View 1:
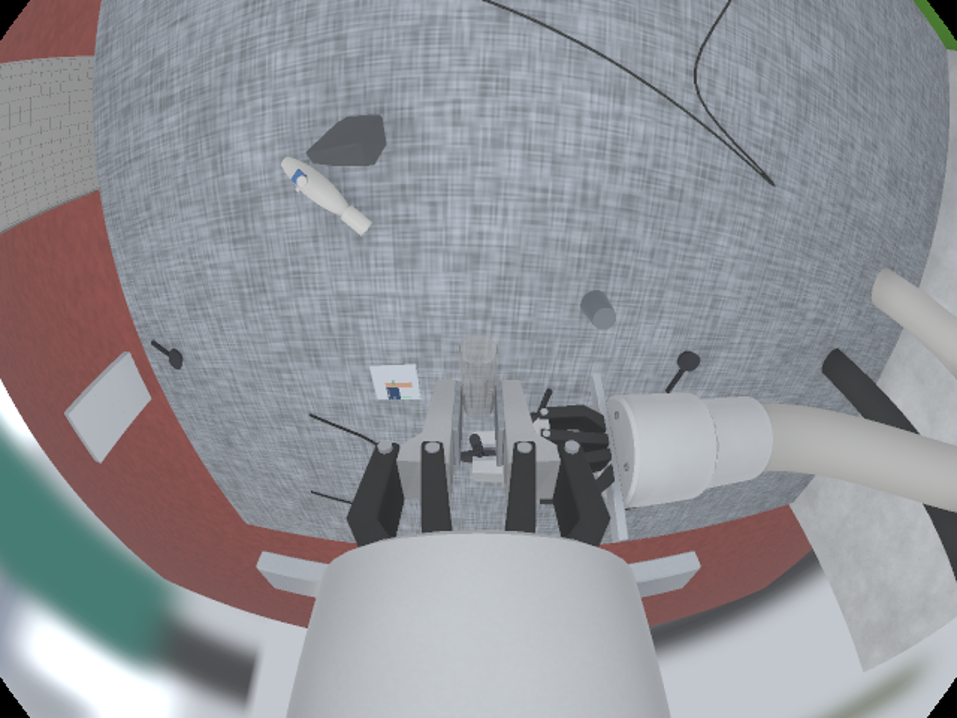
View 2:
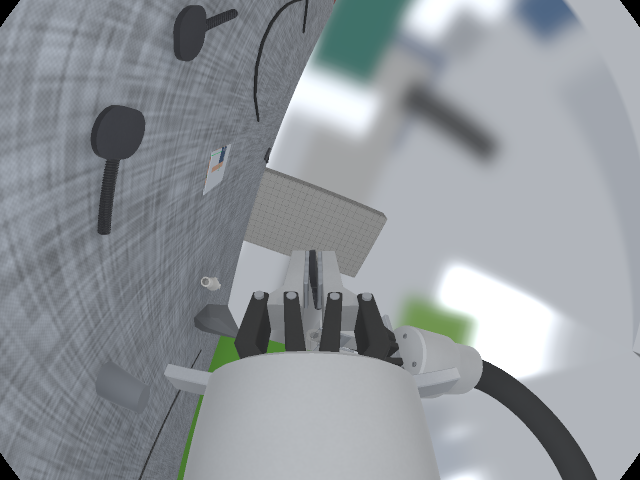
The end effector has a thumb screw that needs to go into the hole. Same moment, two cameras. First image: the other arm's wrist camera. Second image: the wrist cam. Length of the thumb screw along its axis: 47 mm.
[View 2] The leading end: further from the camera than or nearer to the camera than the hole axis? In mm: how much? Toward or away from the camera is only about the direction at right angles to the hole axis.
2.1 mm further
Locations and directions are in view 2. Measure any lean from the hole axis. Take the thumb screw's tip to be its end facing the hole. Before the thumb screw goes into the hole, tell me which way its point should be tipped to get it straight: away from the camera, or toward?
Toward
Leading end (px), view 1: [474, 438]
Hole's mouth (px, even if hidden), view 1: [478, 406]
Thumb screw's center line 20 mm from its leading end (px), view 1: [478, 449]
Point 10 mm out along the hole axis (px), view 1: [478, 416]
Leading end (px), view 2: [318, 307]
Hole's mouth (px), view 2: [314, 334]
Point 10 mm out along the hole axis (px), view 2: [314, 326]
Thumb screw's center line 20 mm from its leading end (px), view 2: [316, 288]
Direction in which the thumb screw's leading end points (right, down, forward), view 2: [0.08, 0.82, 0.57]
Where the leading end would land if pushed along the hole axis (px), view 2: [317, 332]
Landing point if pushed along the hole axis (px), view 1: [473, 411]
